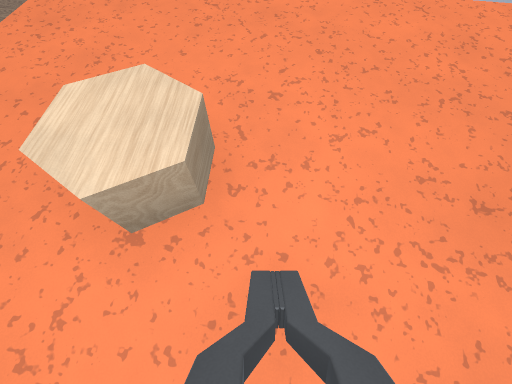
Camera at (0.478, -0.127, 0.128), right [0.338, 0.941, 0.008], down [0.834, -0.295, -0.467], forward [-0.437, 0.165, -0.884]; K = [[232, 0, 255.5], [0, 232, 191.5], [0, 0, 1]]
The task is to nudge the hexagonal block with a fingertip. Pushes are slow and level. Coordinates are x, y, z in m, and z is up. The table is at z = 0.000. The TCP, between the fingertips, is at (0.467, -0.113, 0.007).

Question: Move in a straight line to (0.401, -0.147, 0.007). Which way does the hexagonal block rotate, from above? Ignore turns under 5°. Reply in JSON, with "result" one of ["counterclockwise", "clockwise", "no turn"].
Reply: {"result": "no turn"}
